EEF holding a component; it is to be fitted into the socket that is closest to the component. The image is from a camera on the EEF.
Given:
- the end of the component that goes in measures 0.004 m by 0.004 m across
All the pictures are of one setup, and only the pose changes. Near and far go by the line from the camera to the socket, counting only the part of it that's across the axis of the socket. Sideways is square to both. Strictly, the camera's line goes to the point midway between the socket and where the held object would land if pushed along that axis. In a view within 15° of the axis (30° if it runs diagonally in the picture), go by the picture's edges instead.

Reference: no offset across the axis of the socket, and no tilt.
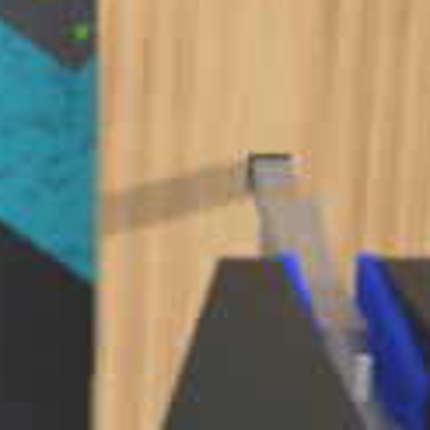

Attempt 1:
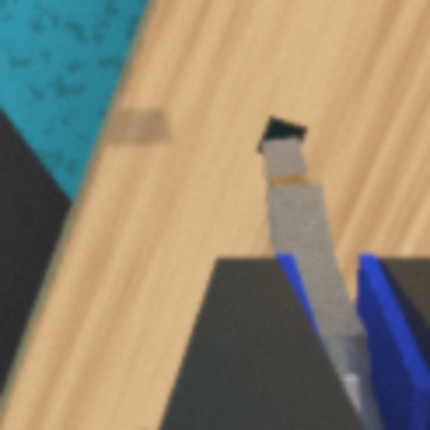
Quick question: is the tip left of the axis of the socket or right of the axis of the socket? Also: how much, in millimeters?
Left, 1 mm

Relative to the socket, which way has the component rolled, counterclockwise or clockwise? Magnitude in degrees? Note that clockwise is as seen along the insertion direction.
Counterclockwise, 26°

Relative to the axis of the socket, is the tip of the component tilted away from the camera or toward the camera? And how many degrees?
Toward, 2°

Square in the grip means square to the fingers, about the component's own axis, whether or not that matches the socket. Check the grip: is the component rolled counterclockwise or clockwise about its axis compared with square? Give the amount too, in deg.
Counterclockwise, 7°

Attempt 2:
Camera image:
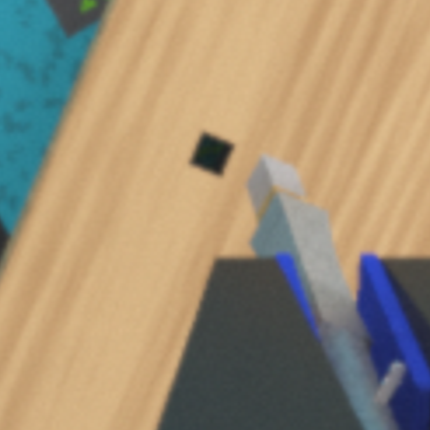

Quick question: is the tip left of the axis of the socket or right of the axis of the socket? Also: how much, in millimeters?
Right, 1 mm

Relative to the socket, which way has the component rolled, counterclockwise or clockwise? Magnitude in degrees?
Clockwise, 1°

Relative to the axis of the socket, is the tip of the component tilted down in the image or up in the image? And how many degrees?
Up, 15°

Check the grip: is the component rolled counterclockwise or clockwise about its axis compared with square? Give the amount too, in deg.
Clockwise, 25°

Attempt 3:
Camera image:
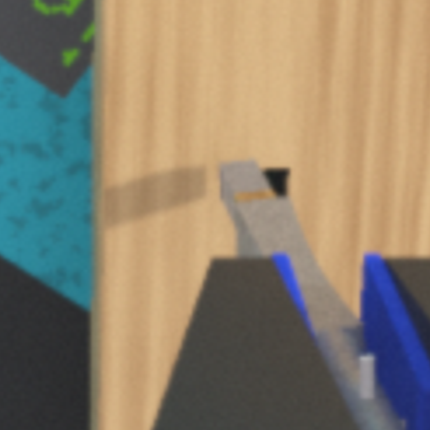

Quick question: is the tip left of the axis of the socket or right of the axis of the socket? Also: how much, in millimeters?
Left, 4 mm

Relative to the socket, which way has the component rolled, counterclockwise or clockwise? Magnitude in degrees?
Counterclockwise, 5°

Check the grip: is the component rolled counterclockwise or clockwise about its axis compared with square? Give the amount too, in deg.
Counterclockwise, 5°

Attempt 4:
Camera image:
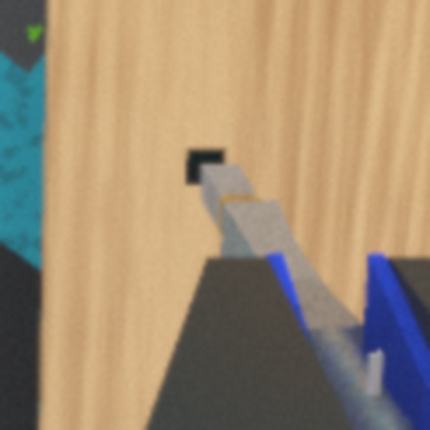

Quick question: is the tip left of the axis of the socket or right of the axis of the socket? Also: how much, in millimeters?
Right, 1 mm

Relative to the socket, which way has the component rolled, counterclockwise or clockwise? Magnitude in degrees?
Counterclockwise, 1°

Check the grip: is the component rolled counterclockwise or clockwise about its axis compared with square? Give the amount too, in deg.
0°

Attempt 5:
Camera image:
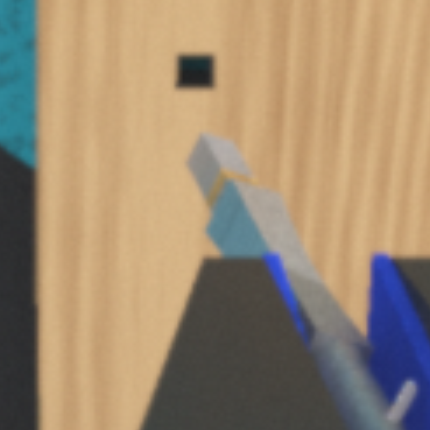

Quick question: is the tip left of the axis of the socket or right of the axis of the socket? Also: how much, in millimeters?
0 mm

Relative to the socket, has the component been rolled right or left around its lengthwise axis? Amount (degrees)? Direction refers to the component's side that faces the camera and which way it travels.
Right, 23°

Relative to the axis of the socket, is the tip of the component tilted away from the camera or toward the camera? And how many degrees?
Toward, 2°

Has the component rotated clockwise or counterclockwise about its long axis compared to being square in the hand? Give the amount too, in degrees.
Clockwise, 23°

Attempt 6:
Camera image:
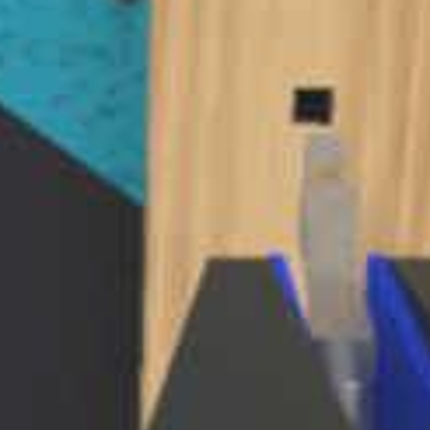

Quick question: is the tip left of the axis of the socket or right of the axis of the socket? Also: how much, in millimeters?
0 mm

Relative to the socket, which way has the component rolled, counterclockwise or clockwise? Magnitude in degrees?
0°

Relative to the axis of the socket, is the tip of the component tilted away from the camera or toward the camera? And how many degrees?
Toward, 2°

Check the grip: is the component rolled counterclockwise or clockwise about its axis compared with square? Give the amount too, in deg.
0°

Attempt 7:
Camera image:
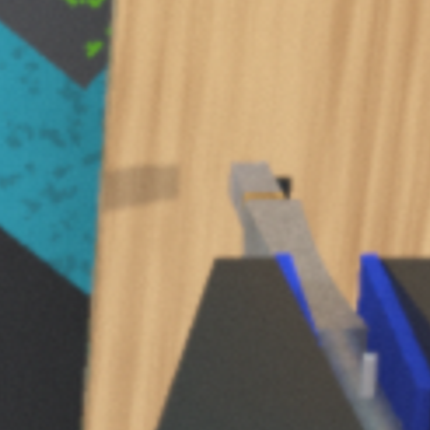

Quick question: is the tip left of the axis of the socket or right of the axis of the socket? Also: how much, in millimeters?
Left, 2 mm

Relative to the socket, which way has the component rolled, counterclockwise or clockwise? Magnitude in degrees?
Counterclockwise, 3°

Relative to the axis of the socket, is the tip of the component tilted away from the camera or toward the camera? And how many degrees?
Toward, 1°

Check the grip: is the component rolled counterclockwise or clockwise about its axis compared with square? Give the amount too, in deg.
0°
